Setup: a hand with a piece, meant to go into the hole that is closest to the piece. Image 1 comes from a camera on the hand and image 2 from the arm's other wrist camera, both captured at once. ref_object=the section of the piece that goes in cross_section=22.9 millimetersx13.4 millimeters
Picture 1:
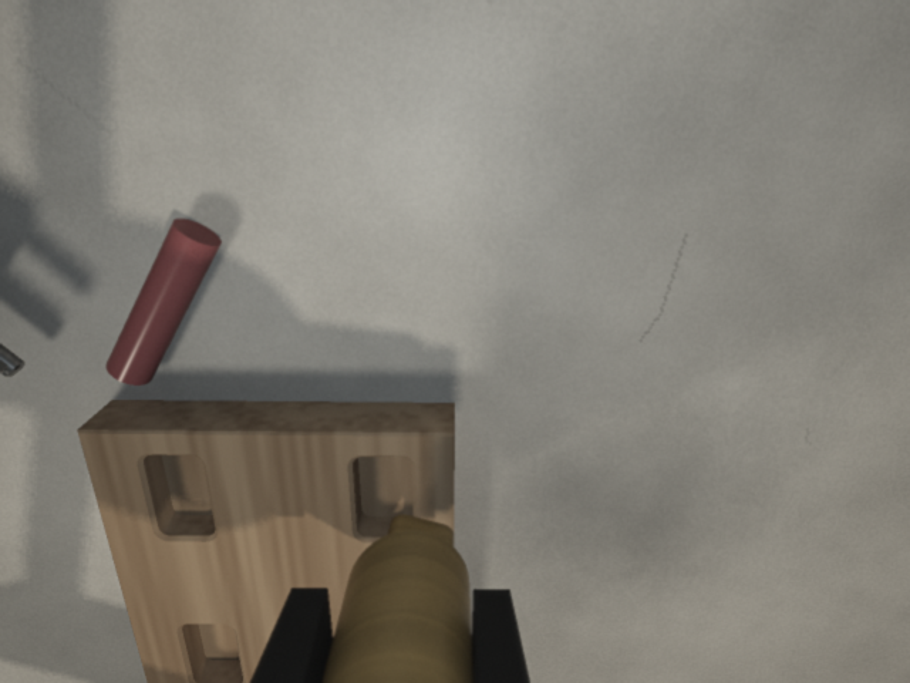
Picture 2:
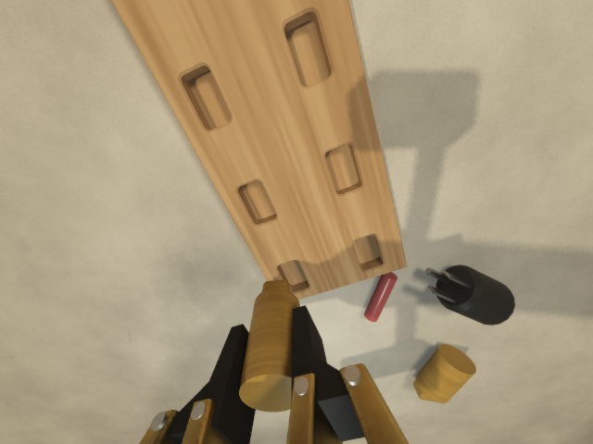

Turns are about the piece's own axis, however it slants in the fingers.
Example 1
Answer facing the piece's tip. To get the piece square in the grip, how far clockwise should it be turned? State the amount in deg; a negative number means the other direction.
16

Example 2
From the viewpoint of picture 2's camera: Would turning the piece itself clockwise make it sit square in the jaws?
No

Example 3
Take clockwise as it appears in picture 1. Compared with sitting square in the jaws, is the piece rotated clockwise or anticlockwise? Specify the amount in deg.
16° clockwise
